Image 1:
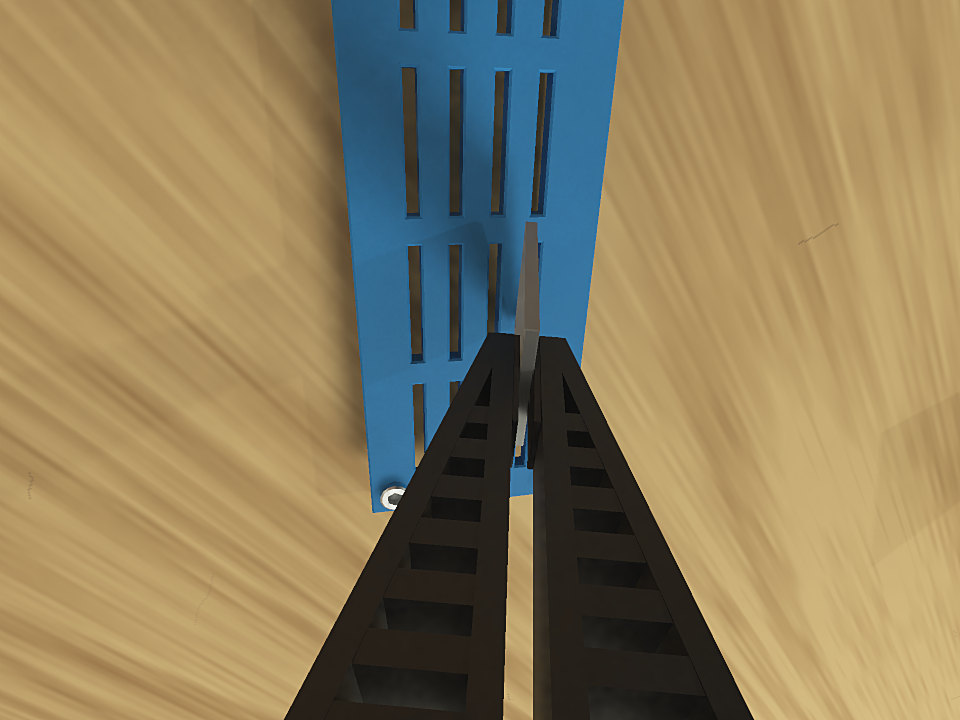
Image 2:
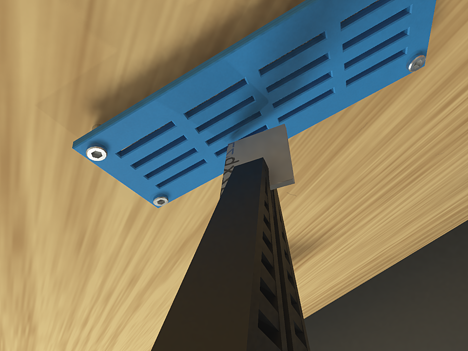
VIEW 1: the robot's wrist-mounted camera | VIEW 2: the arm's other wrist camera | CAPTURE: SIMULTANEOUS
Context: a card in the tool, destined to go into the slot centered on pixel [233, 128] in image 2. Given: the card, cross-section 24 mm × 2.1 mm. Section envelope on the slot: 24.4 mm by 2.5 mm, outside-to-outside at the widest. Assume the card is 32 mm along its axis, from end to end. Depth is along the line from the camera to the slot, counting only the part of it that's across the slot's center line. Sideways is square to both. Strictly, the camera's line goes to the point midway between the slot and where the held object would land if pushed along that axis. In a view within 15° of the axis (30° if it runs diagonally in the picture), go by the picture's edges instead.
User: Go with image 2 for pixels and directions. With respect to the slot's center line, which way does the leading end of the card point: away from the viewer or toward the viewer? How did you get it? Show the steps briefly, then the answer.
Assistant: Leading end at (256, 136)
10 mm back along its center line: (256, 150)
If it were straight, that would be at (265, 152)
The difference has a component of 4.5 px toward the viewer
At about 1.82 px/mm, that's 4.5 / 1.82 = 2.5 mm
Its back end leans asin(2.5 / 10) = 14° that way, so its leading end points away from the viewer
Answer: away
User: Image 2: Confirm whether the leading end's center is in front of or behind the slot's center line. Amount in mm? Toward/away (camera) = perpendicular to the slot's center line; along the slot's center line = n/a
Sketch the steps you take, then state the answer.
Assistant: Image 2: leading end at (256, 136), slot at (233, 128)
Image 1: leading end at (525, 278), slot at (494, 303)
Let g be the gap along the axis, d the offset away from image 2's camera, and s the offset to the right in image 2
s ≈ 6.7 mm
In image 2 it looks 6.3 mm out along the axis: 0.65 g + 0.76 d - 0.04 s = 6.3
In image 1 it looks 7.6 mm across the axis (right is positive): 0.81 d + 0.58 s = 7.6
Solving: g = 4.7 mm, d = 4.6 mm
Answer: 4.6 mm behind
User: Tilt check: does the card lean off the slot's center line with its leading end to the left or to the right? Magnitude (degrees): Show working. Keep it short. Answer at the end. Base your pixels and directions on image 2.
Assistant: Leading end at (256, 136)
10 mm back along its center line: (256, 150)
If it were straight, that would be at (265, 152)
The difference has a component of 7.2 px to the left
At about 2.72 px/mm, that's 7.2 / 2.72 = 2.6 mm
Its back end leans asin(2.6 / 10) = 15° that way, so its leading end points to the right
Answer: 15° right
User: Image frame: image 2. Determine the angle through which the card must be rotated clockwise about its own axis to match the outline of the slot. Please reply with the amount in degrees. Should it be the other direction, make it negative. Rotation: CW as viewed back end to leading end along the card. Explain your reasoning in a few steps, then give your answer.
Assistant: Across its leading end, its midline runs from (229, 145) to (285, 125)
Matched to the slot, that would run from (229, 145) to (285, 125)
So it's rolled about 0°
Answer: 0
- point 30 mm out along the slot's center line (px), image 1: (537, 368)
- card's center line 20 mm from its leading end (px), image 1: (524, 343)
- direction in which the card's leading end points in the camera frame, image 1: [0.07, -0.65, 0.76]
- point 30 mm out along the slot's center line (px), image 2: (259, 184)
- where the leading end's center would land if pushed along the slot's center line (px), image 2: (252, 129)
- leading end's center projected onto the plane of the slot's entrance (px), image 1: (518, 271)
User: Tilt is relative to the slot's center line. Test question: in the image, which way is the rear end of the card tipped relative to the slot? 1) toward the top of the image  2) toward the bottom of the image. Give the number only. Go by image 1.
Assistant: 2
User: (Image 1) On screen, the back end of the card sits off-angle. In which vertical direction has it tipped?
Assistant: Down
